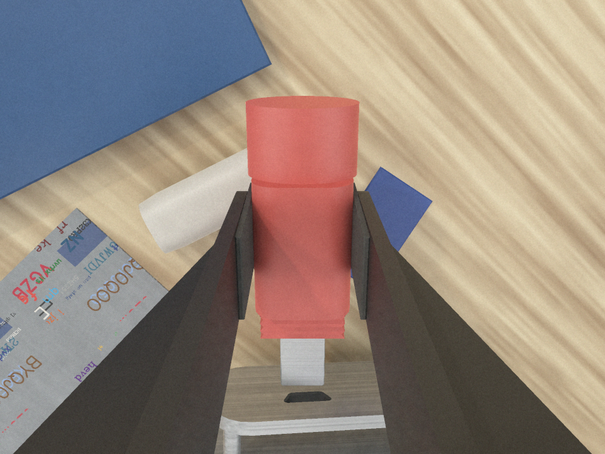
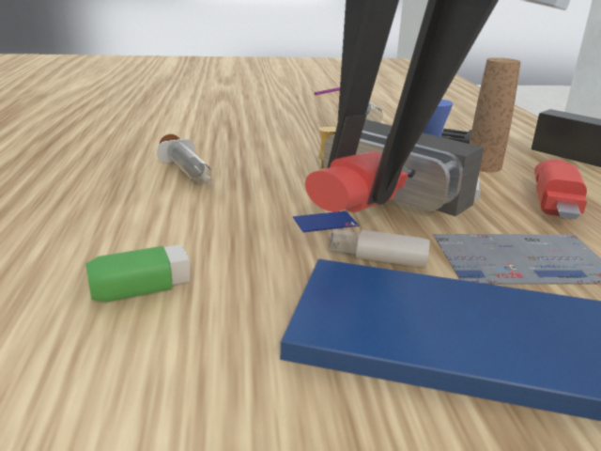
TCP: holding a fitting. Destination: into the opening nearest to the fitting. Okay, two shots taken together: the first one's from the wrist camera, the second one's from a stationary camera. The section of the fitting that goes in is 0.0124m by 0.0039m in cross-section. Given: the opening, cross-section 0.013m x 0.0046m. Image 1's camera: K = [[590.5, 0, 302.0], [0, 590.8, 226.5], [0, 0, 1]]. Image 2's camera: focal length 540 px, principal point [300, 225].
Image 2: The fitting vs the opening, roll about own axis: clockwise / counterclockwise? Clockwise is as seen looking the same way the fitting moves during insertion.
Clockwise
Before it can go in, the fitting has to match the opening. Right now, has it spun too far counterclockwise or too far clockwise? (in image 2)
clockwise
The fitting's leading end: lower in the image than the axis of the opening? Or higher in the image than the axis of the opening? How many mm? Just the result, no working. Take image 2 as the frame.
2.0 mm higher
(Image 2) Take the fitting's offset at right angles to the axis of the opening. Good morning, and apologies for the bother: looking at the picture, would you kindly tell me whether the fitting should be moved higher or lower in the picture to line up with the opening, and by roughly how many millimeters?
Lower, by 2.0 mm
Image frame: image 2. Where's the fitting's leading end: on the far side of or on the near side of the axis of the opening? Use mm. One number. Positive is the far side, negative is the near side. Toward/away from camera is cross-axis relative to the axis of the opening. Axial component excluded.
-4.1
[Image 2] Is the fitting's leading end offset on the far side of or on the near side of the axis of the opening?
Near side
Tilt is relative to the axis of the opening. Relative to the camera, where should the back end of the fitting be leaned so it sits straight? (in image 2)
Away from the camera
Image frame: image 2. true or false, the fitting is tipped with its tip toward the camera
false
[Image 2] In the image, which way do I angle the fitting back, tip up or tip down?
Tip up
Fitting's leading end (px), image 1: [302, 381]
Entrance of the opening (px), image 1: [306, 396]
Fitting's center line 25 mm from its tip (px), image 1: [302, 304]
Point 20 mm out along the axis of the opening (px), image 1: [308, 334]
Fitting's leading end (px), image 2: [402, 169]
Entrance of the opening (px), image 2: [405, 171]
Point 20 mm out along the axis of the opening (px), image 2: [387, 180]
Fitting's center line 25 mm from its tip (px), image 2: [381, 175]
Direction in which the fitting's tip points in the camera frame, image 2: [0.62, -0.21, 0.76]
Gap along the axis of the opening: 7.2 mm
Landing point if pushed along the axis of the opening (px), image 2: [409, 166]
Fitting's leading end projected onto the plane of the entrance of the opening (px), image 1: [301, 404]
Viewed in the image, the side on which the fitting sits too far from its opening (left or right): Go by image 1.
Left
